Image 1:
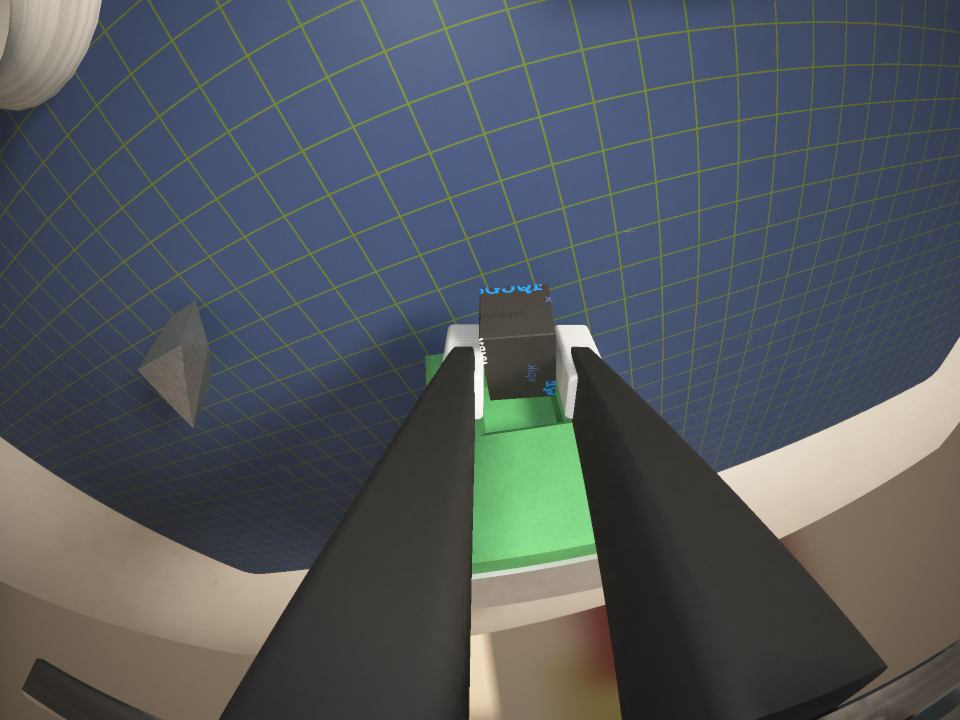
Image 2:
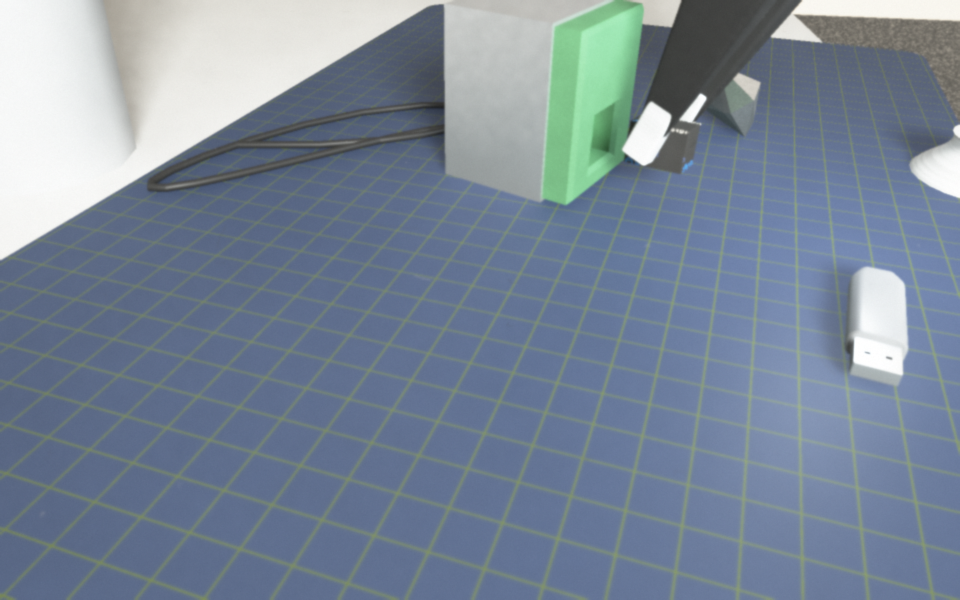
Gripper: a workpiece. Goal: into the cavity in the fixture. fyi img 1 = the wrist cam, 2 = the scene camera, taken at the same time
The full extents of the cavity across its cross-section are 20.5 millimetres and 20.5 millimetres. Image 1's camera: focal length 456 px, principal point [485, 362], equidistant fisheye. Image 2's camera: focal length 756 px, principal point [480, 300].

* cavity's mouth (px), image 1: [518, 392]
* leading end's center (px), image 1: [521, 373]
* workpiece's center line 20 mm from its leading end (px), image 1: [516, 315]
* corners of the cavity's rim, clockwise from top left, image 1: [476, 368], [547, 358], [564, 417], [485, 429]
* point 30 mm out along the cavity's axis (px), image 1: [519, 311]
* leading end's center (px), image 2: [633, 136]
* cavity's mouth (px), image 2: [604, 136]
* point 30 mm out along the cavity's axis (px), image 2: [679, 155]
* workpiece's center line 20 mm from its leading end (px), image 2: [686, 147]
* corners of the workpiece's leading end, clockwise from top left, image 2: [630, 120], [643, 112], [636, 152], [623, 161]
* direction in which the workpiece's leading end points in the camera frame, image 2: [-0.87, -0.28, 0.40]
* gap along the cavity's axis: 12 mm
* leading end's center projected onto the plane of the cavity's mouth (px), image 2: [605, 129]
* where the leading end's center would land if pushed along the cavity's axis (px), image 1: [520, 400]
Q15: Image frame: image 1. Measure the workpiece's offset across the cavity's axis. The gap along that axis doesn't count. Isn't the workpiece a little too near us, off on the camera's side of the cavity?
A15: Yes
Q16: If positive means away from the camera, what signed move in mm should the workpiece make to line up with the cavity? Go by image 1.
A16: +3 mm
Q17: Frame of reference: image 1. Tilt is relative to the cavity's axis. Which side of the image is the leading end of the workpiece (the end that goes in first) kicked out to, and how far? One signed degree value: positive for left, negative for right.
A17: -4°
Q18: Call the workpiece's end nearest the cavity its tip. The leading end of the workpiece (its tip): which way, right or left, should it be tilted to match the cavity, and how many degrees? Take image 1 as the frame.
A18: Left, 4°
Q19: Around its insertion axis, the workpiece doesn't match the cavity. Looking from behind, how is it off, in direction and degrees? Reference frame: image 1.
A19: Clockwise by 7°
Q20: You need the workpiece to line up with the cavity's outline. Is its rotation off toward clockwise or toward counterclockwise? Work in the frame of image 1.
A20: It's off toward clockwise.
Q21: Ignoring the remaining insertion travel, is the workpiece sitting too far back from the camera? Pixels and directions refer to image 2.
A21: No.
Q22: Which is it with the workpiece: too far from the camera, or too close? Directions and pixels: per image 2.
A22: Too close to the camera, 1 mm.
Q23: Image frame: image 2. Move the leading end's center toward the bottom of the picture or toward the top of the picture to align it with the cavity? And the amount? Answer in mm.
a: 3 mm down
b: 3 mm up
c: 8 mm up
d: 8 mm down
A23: a
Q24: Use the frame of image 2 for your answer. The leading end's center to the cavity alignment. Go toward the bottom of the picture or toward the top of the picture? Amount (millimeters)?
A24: down, 3 mm
